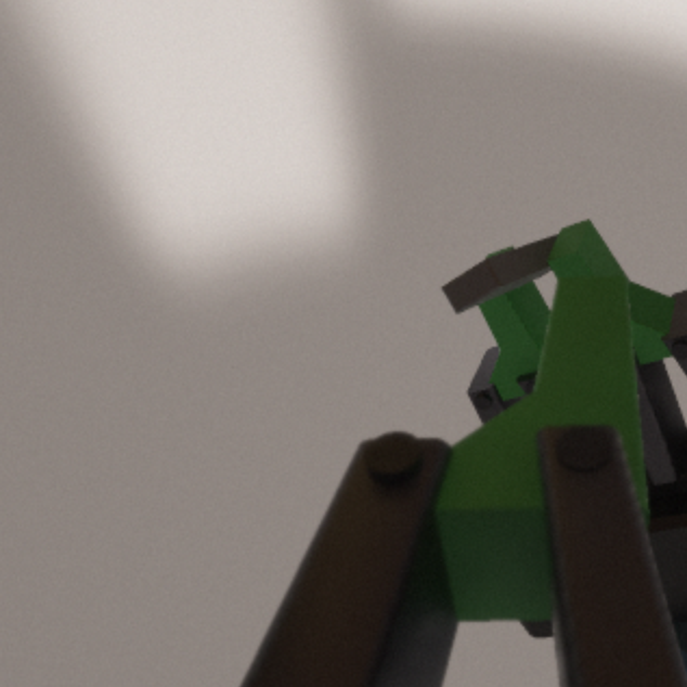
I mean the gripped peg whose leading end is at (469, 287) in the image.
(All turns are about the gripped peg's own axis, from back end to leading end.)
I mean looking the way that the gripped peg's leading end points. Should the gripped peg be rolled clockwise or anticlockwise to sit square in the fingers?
anticlockwise
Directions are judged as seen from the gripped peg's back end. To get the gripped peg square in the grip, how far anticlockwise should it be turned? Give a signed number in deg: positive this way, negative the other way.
11.6
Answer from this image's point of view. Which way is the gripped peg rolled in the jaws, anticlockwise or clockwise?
anticlockwise
